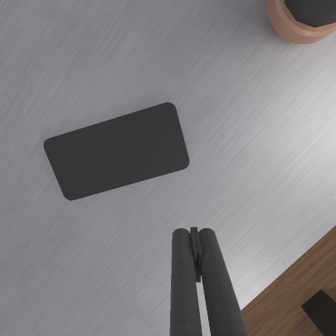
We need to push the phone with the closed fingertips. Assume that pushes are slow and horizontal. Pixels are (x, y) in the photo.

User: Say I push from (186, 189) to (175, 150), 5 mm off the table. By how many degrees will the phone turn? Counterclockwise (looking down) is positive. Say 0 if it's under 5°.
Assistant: 16

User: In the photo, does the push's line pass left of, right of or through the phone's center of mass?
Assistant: Right of it

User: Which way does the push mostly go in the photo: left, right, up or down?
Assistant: up
